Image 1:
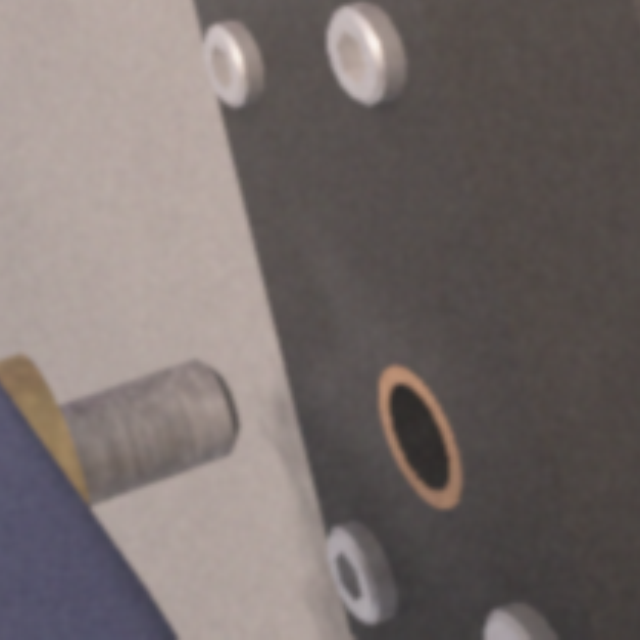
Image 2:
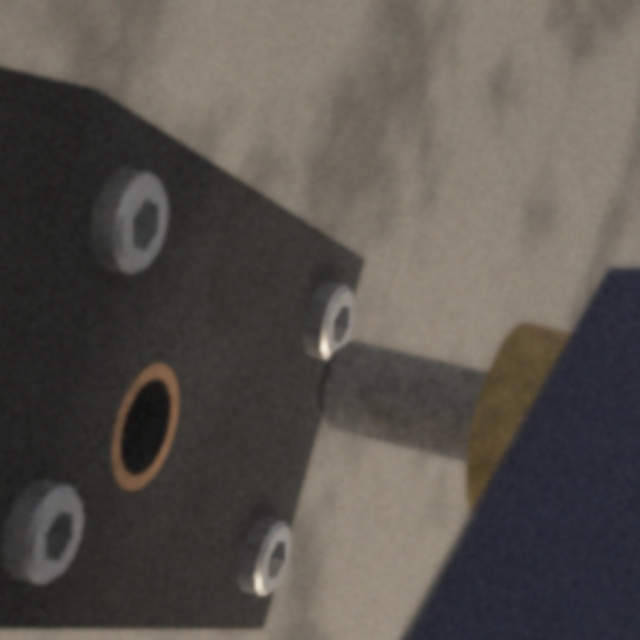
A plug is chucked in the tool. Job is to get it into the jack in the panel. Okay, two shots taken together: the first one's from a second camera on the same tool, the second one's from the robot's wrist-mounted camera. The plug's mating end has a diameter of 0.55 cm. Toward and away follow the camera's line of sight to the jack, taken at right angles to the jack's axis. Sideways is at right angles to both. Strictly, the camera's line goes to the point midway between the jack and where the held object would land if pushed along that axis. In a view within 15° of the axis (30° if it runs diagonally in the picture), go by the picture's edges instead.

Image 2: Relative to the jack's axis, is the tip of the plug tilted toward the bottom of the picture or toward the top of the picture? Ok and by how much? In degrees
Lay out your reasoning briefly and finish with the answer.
Tip at (332, 382)
10 mm back along its center line: (489, 419)
If it were straight, that would be at (490, 423)
The difference has a component of 2.6 px toward the top of the picture
At about 17.18 px/mm, that's 2.6 / 17.18 = 0.2 mm
Its back end leans asin(0.2 / 10) = 1° that way, so its tip points toward the bottom of the picture
Answer: 1° down
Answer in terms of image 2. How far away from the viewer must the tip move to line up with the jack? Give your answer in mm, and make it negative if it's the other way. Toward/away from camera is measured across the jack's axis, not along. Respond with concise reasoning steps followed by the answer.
Image 2: tip at (332, 382), jack at (145, 427)
Image 1: tip at (223, 402), jack at (419, 436)
Let g be the gap along the axis, d the offset away from image 2's camera, and s the offset downward in image 2
s ≈ -5.3 mm
In image 2 it looks 9.5 mm out along the axis: 0.9 g + 0.43 d + 0.01 s = 9.5
In image 1 it looks -4.9 mm across the axis (down is positive): -0.96 d + 0.3 s = -4.9
Solving: g = 9.0 mm, d = 3.4 mm
Answer: -3.4
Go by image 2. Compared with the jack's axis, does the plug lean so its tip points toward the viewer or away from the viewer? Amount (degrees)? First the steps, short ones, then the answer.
If it were straight, the plug would be seen about 69° from end-on
It's seen about 67° from end-on
Its back end leans 69 - 67 = 2° toward the viewer, so its tip points away from the viewer
Answer: 2° away
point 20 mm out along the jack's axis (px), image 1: (97, 544)
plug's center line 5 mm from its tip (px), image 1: (146, 429)
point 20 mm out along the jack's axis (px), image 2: (467, 513)
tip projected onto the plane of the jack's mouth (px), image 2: (194, 346)
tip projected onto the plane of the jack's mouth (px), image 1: (355, 360)
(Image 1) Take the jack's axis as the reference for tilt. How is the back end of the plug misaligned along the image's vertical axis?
Tilted down
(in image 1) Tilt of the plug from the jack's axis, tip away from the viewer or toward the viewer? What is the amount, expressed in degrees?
1° toward
